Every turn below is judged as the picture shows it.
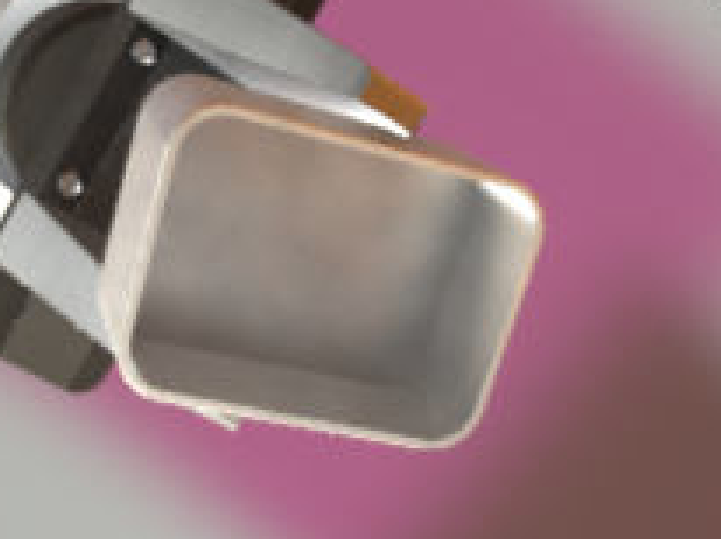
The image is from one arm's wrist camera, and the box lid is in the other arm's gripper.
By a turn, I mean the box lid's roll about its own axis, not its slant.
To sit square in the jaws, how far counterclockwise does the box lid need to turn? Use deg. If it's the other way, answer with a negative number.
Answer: -17.1
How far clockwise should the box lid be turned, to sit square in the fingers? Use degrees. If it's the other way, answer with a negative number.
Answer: 17.1
